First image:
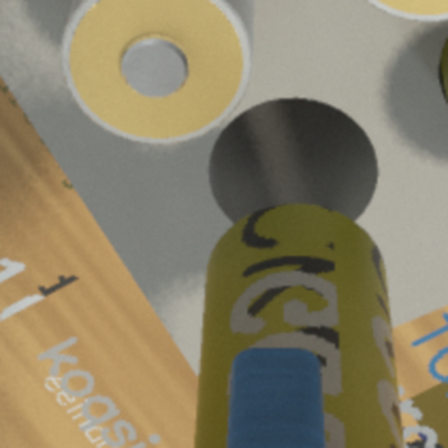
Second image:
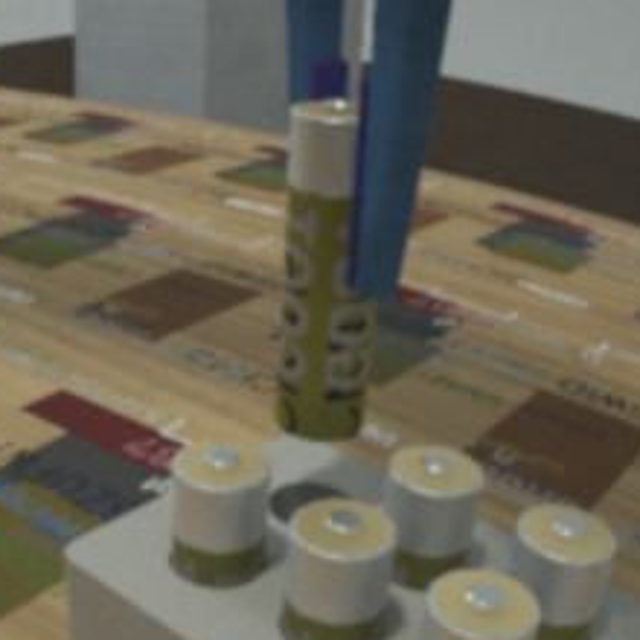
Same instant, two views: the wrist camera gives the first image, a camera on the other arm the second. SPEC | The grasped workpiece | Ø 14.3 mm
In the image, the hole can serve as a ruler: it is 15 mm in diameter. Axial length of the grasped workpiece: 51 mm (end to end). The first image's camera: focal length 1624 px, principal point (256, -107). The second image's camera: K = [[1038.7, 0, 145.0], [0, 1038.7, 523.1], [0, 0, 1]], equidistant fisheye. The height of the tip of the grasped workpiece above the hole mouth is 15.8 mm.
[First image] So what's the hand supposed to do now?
It's lined up and straight, so slide it straight in.
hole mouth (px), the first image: (293, 172)
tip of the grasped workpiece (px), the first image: (296, 277)
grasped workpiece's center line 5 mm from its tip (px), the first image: (296, 316)
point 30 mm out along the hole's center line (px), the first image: (296, 396)
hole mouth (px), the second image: (311, 505)
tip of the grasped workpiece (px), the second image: (318, 422)
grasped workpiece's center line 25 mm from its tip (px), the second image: (331, 274)
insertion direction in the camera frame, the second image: [0.00, 0.83, 0.56]
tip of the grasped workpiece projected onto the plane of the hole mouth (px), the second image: (310, 505)
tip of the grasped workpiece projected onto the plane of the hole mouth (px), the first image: (294, 172)
